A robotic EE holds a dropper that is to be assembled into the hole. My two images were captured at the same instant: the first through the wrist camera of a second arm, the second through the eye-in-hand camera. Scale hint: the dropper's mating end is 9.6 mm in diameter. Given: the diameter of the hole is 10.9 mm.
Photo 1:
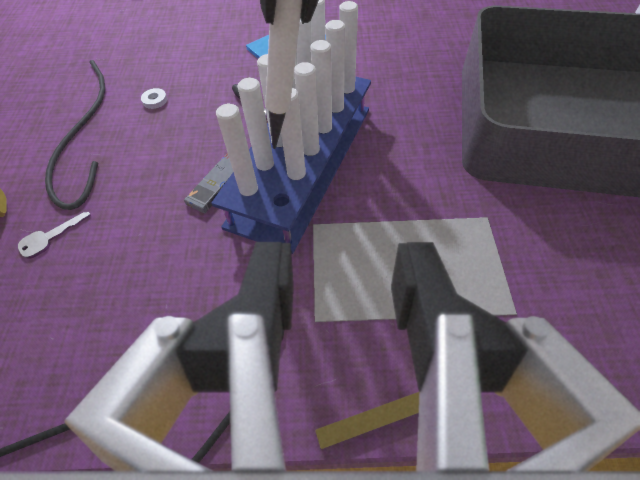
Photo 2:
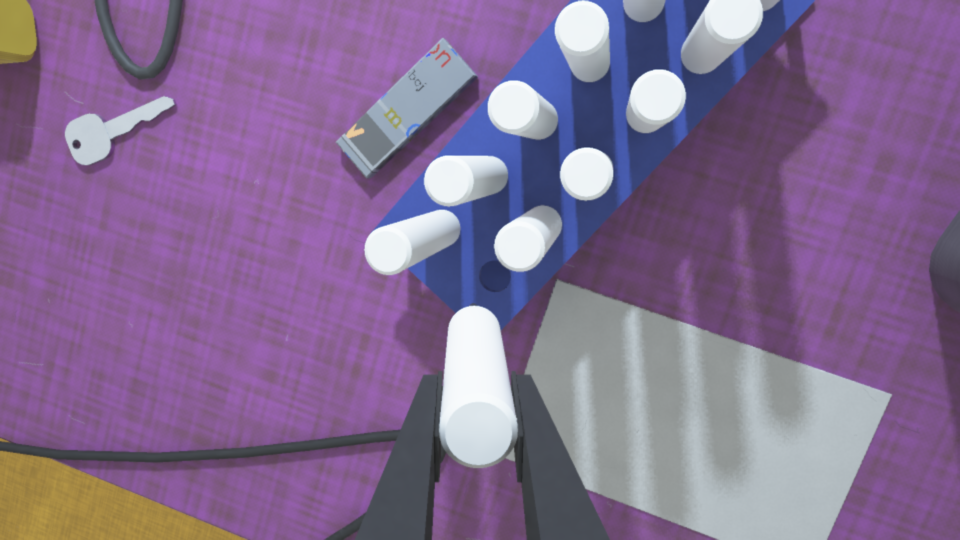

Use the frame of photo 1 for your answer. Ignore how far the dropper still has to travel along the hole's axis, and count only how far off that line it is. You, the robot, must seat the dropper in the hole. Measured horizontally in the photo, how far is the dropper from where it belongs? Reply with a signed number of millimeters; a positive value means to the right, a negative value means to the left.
+1.3 mm

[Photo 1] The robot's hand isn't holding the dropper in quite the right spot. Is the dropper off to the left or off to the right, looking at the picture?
It's off to the right.

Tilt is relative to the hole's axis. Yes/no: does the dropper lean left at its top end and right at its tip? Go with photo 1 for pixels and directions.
no

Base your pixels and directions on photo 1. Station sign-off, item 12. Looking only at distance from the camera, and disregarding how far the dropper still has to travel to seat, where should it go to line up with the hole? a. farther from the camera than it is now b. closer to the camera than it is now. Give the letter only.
a

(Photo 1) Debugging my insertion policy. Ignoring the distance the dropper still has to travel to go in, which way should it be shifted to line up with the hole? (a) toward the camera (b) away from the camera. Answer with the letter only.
b
